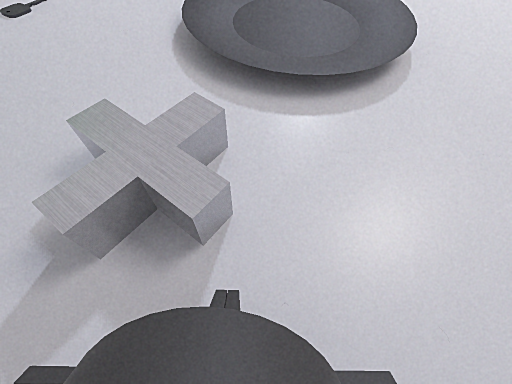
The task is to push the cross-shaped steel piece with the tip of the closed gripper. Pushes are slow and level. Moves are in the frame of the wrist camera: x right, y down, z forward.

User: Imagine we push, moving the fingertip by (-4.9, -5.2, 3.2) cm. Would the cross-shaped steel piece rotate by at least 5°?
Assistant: No

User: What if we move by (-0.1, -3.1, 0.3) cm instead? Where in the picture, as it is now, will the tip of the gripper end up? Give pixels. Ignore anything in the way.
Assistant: (226, 233)

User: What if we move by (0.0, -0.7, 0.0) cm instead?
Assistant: (227, 285)

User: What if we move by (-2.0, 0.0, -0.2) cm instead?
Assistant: (182, 303)
